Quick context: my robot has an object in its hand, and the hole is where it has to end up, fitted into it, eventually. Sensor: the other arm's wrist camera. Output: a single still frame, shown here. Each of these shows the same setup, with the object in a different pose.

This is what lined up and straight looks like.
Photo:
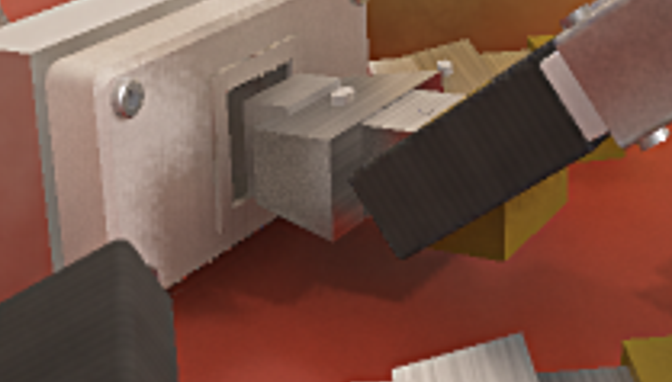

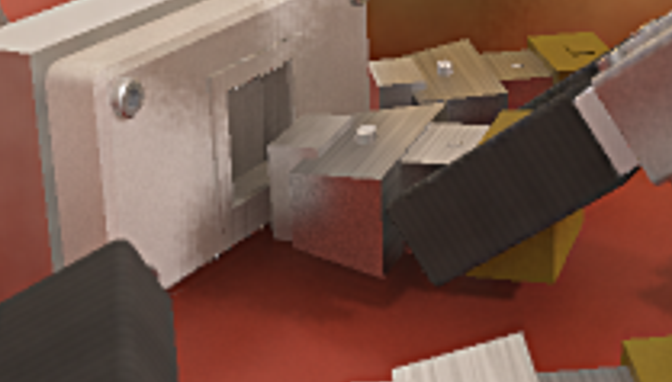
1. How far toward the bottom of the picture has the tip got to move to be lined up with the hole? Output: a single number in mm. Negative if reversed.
-7

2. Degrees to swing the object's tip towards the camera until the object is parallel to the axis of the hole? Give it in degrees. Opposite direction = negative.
-10

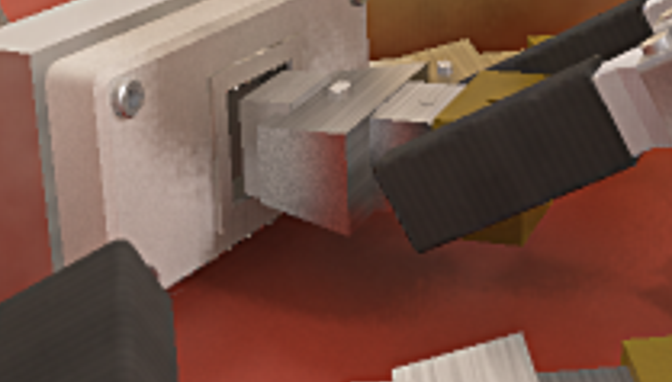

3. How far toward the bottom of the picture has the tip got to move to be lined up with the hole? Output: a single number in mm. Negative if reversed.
0

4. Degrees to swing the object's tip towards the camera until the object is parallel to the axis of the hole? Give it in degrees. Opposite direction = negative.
-7

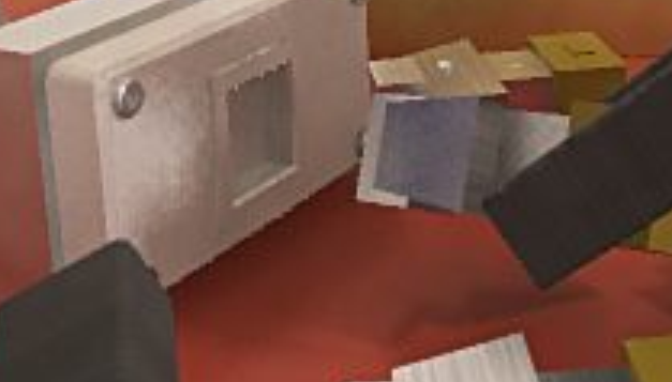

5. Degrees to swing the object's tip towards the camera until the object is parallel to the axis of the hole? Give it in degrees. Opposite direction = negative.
1

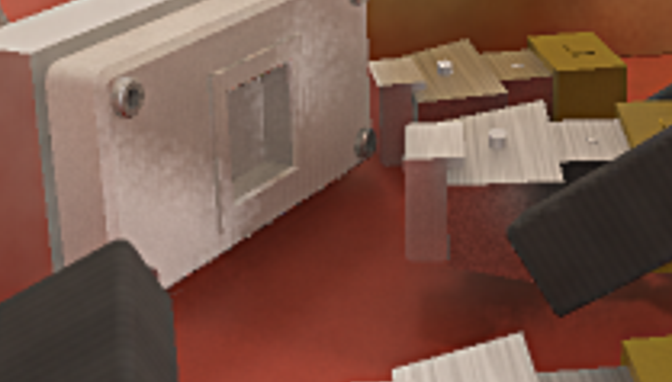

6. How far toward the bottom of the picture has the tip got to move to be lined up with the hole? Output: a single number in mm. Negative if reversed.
-6

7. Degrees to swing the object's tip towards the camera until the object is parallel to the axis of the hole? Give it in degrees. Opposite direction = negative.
-25

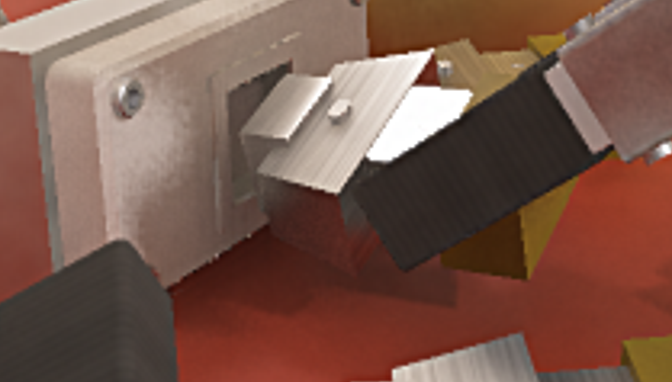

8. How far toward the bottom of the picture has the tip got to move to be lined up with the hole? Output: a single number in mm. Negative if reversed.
-2

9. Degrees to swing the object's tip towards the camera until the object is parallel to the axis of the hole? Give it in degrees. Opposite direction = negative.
-3

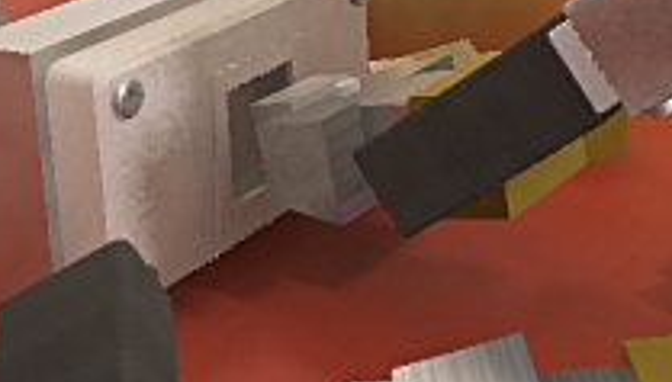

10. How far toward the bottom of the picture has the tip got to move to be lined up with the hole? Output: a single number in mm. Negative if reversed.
0

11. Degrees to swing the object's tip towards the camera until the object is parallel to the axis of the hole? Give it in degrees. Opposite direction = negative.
9

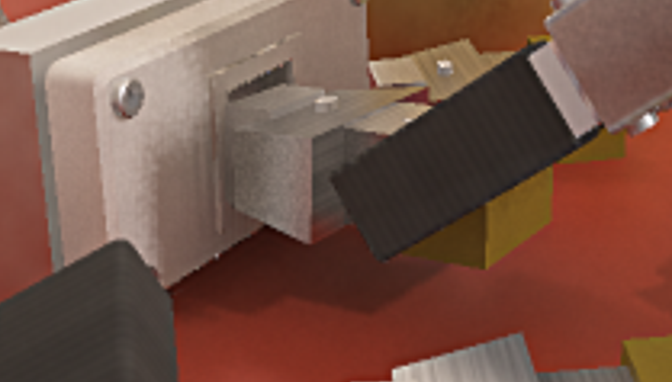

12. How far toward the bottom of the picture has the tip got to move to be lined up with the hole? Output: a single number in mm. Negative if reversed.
-2

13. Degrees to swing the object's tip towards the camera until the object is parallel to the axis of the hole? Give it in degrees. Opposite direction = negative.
0
